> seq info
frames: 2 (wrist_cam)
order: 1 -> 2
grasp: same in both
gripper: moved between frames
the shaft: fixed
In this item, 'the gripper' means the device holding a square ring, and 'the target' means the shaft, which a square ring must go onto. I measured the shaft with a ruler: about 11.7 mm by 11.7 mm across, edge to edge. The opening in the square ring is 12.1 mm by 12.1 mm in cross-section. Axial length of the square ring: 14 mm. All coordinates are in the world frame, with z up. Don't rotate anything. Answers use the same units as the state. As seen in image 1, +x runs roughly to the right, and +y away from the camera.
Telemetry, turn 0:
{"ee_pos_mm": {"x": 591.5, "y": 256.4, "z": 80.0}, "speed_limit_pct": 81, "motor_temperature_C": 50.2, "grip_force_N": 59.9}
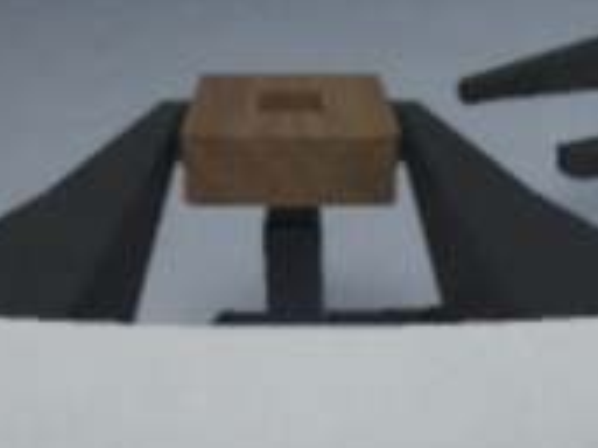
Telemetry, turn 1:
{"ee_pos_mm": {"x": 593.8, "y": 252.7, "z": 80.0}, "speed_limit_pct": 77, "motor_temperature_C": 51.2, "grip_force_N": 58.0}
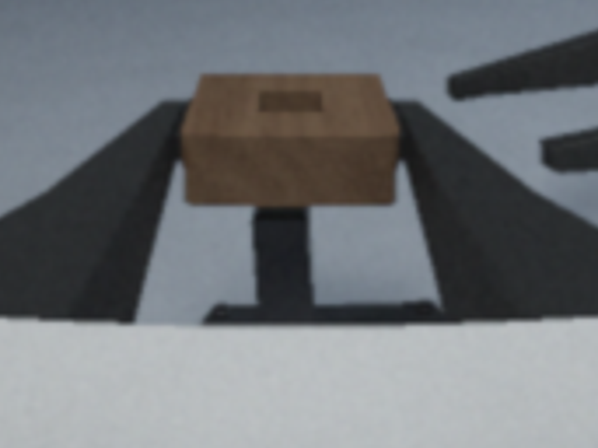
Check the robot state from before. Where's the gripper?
{"x": 593.8, "y": 252.7, "z": 80.0}
